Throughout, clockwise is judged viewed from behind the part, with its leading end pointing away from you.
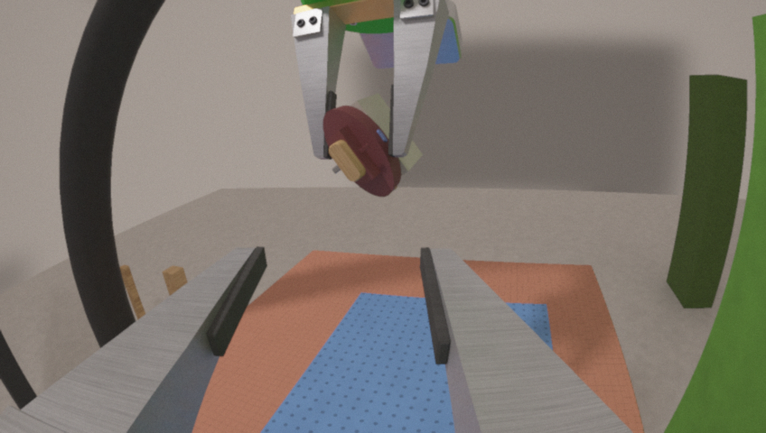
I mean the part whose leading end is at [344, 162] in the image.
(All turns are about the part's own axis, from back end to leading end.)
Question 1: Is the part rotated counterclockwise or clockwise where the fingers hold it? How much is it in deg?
Clockwise, 31°
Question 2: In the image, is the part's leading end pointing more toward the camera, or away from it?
Toward
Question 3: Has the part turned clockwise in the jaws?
Yes
